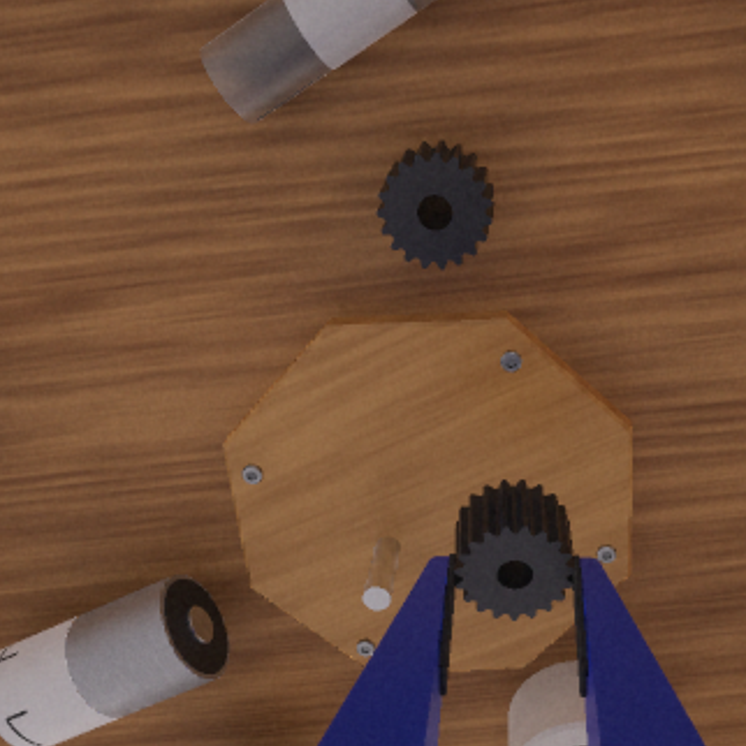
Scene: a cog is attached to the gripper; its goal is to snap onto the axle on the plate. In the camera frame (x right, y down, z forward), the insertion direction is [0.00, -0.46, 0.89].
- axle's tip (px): (376, 598)
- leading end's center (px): (512, 526)
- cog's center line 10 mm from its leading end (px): (514, 559)
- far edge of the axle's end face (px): (375, 610)
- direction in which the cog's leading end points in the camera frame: [-0.03, -0.57, 0.82]
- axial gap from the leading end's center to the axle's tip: 0.010 m
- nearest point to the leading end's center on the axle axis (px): (370, 627)
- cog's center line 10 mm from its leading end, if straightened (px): (512, 553)
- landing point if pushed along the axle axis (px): (513, 500)

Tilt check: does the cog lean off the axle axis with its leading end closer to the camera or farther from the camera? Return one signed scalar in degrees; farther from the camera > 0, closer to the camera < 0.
-7

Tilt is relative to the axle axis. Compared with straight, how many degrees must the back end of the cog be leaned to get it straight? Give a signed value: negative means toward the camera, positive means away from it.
-7°

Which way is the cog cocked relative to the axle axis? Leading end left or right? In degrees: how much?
3° left

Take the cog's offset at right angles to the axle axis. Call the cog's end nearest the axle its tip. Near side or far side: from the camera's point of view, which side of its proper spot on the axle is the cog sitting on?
Near side

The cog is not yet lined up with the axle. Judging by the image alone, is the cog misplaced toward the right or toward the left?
Toward the right

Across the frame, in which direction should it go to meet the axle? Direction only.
left
